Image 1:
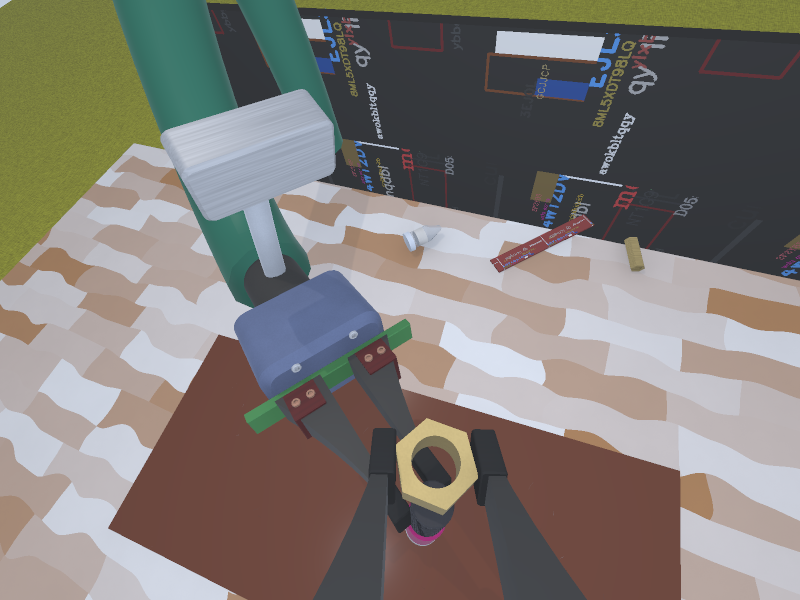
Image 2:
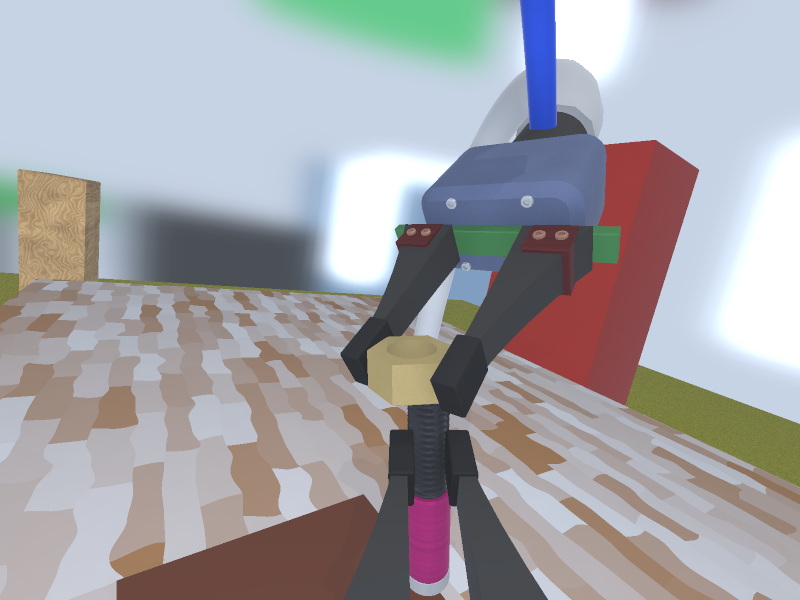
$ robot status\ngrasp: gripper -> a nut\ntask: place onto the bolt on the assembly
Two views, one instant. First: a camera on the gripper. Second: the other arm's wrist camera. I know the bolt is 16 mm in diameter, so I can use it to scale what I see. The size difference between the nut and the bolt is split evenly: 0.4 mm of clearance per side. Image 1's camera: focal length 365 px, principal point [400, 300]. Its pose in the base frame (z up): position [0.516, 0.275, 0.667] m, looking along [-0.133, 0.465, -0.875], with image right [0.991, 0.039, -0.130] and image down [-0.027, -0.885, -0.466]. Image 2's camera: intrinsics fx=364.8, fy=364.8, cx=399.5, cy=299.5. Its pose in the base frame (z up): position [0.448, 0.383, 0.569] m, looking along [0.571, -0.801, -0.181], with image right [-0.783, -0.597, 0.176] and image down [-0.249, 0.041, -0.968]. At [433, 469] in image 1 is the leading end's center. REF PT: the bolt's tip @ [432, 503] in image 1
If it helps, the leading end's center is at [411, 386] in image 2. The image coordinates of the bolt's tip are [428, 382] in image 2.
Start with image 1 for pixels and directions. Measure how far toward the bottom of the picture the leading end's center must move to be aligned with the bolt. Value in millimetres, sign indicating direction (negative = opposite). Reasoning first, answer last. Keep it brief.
Leading end at [433, 469], bolt at [432, 503]
Gap along the axis ≈ 2.8 mm
Pushed straight on, it lands at [432, 471]
Its miss has a component of 32.2 px toward the top of the picture
Scale that way ≈ 3.03 px/mm
Offset = 32.2 / 3.03 = 10.6 mm
Answer: +10.6
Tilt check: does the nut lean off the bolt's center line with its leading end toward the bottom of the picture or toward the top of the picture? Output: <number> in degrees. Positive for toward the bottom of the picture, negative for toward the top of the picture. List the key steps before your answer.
Leading end at [433, 469]
10 mm back along its center line: [435, 463]
If it were straight, that would be at [435, 463]
The difference has a component of 0.3 px toward the top of the picture
At about 3.09 px/mm, that's 0.3 / 3.09 = 0.1 mm
Its tail end leans asin(0.1 / 10) = 1° that way, so its leading end points toward the bottom of the picture
Answer: +1
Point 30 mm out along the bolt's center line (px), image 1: [440, 489]
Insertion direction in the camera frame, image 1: [0.00, 0.59, 0.81]
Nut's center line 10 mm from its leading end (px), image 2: [411, 358]
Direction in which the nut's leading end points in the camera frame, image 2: [0.01, 0.97, 0.23]
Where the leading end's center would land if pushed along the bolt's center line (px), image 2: [411, 393]
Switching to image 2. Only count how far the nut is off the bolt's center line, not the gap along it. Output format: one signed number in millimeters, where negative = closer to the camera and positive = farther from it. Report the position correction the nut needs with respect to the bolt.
8.8
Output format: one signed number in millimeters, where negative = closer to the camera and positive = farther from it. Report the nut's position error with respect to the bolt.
-8.8
